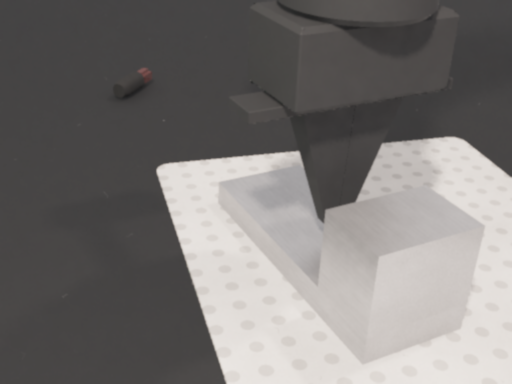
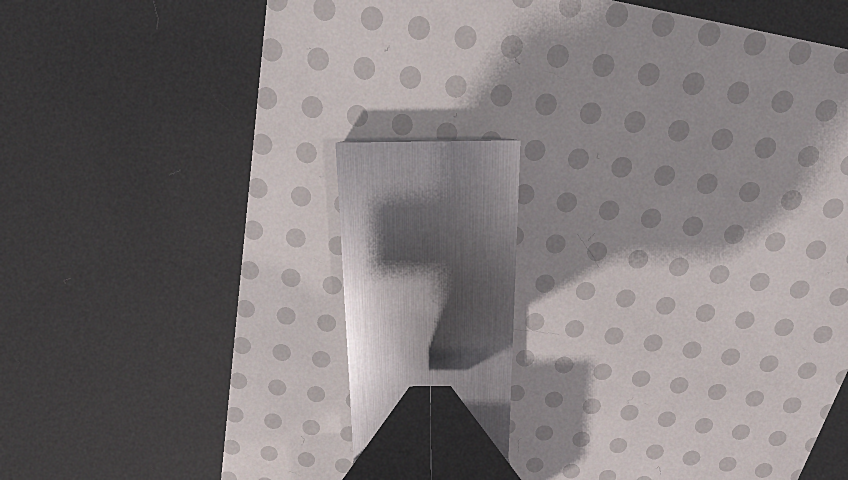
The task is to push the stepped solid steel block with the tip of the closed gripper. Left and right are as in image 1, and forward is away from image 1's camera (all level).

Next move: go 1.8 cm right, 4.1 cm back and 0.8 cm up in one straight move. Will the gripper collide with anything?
Yes.
